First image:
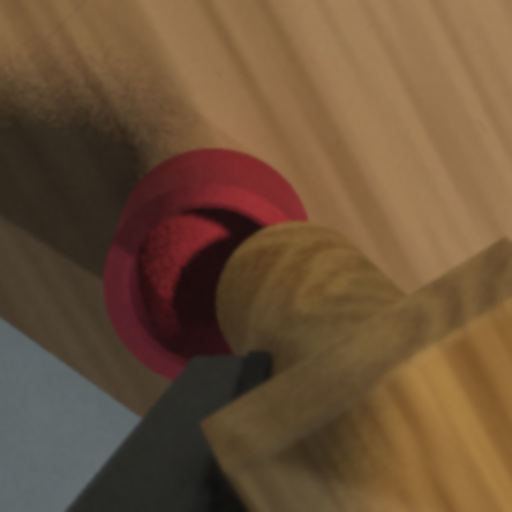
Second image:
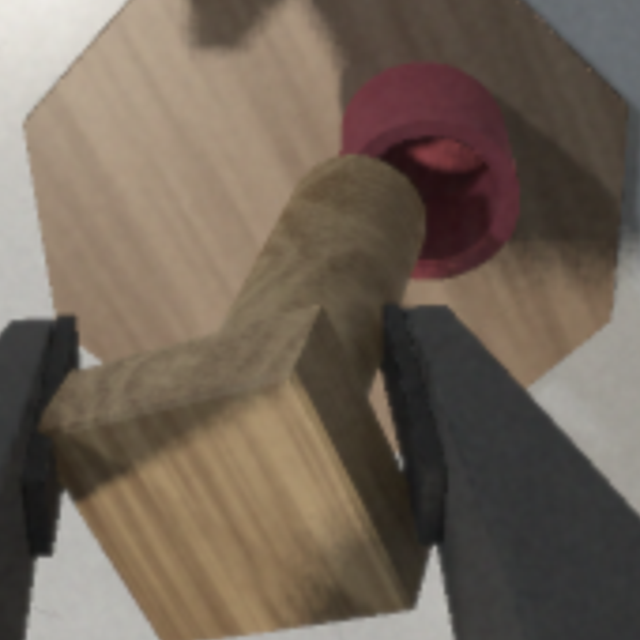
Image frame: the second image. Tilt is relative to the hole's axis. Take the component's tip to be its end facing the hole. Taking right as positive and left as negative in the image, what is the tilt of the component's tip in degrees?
11.9°

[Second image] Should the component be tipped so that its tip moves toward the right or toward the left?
Its tip should move toward the left.

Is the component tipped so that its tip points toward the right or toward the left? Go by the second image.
Its tip points toward the right.

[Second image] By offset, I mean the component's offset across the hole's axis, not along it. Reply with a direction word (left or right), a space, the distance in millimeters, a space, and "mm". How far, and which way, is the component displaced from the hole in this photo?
left 8 mm

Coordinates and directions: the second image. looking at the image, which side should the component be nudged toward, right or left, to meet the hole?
right
